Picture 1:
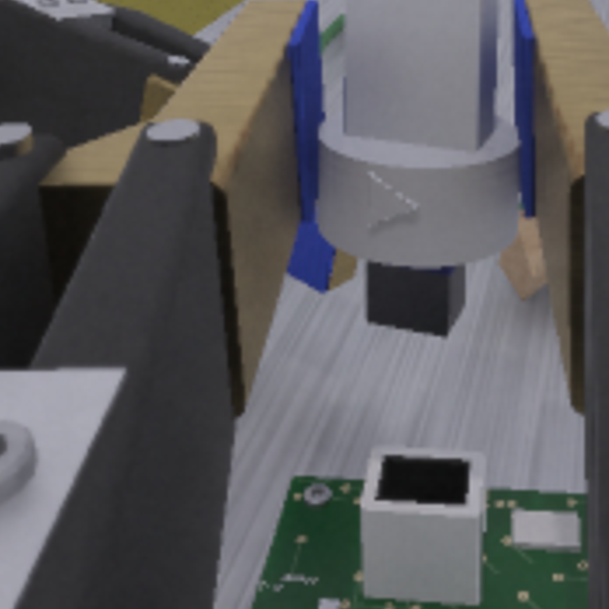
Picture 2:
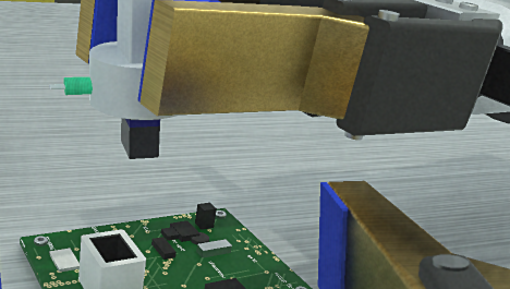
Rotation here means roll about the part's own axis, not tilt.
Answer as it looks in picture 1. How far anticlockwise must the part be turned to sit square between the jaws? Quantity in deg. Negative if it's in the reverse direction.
17
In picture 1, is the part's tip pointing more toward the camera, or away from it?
Away
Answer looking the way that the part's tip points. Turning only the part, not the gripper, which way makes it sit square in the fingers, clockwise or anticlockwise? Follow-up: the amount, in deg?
17° anticlockwise
